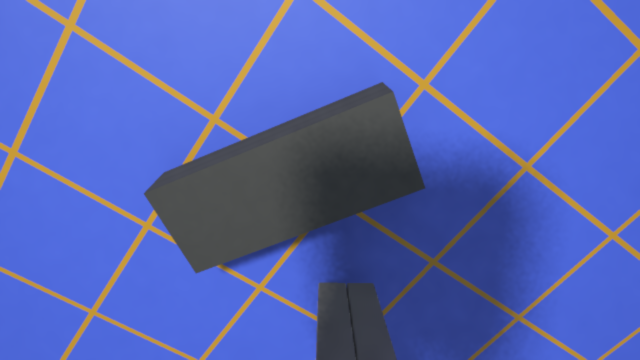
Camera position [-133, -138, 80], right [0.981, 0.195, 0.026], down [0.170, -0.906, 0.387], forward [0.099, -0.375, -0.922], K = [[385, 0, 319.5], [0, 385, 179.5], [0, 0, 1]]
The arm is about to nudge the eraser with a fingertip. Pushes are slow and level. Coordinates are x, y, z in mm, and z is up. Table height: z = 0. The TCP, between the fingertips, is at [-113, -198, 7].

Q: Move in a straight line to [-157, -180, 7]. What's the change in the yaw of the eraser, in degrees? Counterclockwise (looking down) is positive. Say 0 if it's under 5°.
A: -33

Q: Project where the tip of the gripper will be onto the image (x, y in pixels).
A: [160, 206]

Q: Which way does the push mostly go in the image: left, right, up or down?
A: left

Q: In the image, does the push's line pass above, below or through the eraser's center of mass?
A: Below it

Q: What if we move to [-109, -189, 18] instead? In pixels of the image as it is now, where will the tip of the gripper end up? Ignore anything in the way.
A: [380, 304]
